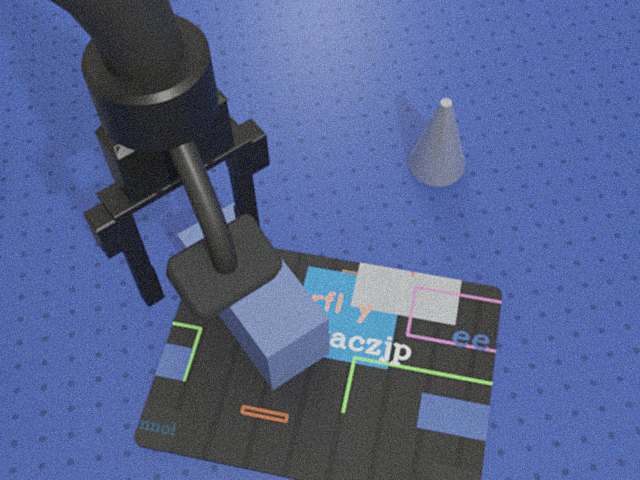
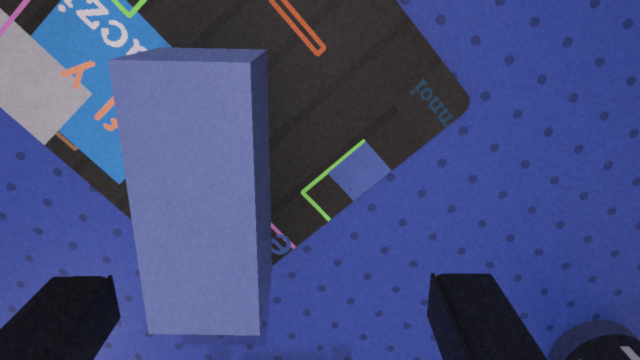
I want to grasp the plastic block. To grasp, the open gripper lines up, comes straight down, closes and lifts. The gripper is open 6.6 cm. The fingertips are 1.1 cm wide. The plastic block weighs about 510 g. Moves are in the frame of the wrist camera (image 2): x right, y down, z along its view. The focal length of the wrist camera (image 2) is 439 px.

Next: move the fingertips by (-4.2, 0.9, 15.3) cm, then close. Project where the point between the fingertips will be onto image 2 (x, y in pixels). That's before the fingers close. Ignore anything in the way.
(227, 240)

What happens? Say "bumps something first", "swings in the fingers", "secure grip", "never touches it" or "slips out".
bumps something first

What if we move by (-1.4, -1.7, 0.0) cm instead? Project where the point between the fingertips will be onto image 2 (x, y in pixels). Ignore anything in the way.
(206, 213)

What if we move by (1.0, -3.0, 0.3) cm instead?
(319, 154)

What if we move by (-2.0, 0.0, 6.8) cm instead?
(237, 246)

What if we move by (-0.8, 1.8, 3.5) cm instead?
(257, 324)
